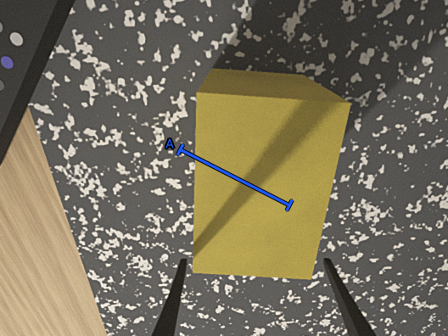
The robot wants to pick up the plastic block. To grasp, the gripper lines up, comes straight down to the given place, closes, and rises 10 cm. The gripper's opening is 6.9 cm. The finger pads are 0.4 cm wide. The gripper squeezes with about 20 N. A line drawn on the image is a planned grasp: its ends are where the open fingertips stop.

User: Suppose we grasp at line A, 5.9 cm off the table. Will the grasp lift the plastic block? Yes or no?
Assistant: No
